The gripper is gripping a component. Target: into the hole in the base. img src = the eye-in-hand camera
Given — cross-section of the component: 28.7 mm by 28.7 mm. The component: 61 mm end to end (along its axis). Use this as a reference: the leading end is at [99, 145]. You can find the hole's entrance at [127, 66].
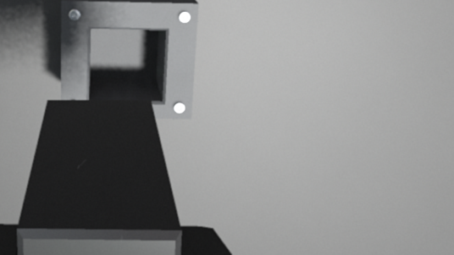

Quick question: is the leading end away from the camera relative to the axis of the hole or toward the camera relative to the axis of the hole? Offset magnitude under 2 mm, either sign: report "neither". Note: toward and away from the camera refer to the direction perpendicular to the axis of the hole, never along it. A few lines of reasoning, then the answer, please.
Leading end at [99, 145], hole at [127, 66]
Gap along the axis ≈ 76.2 mm
Pushed straight in, it lands at [99, 61]
Its miss has a component of 7.2 px toward the camera
Scale that way ≈ 2.28 px/mm
Offset = 7.2 / 2.28 = 3.2 mm
Final answer: Toward
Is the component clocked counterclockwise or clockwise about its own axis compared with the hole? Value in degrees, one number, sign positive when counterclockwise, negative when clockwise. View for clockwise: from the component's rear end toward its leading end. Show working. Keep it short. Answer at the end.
Across its leading end, its midline runs from [52, 145] to [145, 146]
Matched to the hole, that would run from [52, 144] to [145, 146]
So it's rolled about 1° counterclockwise
Final answer: 1
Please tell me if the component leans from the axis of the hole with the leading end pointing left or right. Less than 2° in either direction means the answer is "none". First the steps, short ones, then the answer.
Leading end at [99, 145]
30 mm back along its center line: [99, 205]
If it were straight, that would be at [99, 205]
The difference has a component of 0.0 px left
At about 4.3 px/mm, that's 0.0 / 4.3 = 0.0 mm
Its rear end leans asin(0.0 / 30) = 0° that way
Final answer: none
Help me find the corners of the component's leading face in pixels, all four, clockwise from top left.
[52, 102], [146, 102], [144, 187], [53, 186]
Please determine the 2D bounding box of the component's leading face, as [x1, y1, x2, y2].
[52, 102, 146, 187]
